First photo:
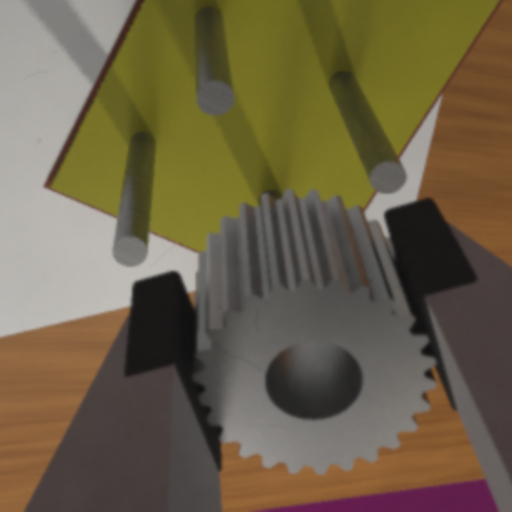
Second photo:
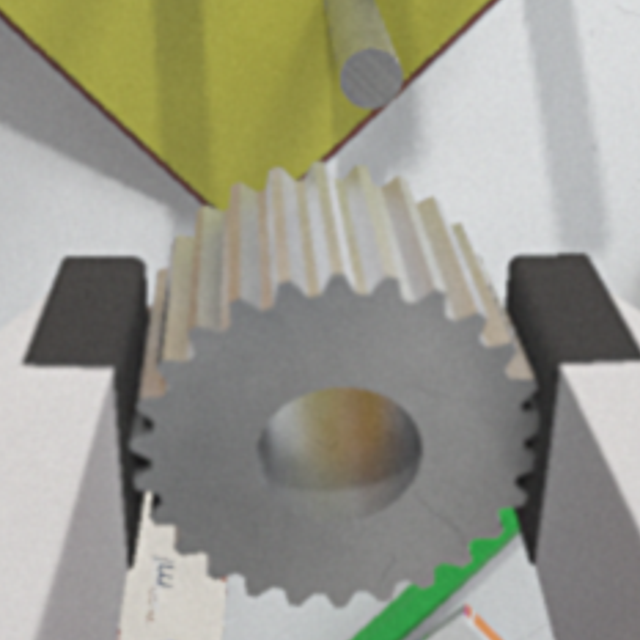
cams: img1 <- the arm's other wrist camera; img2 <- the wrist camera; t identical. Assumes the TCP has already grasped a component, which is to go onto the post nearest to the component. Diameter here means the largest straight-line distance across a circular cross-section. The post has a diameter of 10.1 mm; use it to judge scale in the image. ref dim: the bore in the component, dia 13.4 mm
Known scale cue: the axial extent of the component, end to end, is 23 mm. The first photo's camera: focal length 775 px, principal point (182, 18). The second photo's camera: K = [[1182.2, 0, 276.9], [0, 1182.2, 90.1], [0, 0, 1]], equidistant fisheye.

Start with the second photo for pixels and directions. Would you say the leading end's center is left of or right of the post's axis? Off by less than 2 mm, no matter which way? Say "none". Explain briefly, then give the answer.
Leading end at (321, 321), post at (371, 78)
Gap along the axis ≈ 81.1 mm
Pushed straight on, it lands at (301, 82)
Its miss has a component of 69.7 px left
Scale that way ≈ 6.22 px/mm
Offset = 69.7 / 6.22 = 11.2 mm
So: Left

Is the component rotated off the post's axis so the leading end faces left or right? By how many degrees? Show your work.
Leading end at (321, 321)
20 mm back along its center line: (337, 438)
If it were straight, that would be at (331, 435)
The difference has a component of 5.4 px right
At about 12.3 px/mm, that's 5.4 / 12.3 = 0.4 mm
Its rear end leans asin(0.4 / 20) = 1° that way, so its leading end points left
So: 1 degree left
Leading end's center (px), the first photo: (296, 277)
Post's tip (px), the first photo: (215, 98)
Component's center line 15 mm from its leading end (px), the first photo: (307, 341)
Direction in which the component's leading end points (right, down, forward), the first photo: [0.03, -0.31, 0.95]
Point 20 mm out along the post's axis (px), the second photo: (382, 117)
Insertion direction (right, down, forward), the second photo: [-0.01, -0.29, 0.96]
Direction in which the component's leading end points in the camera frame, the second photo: [-0.03, -0.30, 0.95]
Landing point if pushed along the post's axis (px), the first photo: (255, 83)

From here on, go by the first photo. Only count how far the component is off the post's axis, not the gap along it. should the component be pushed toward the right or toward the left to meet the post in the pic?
toward the left
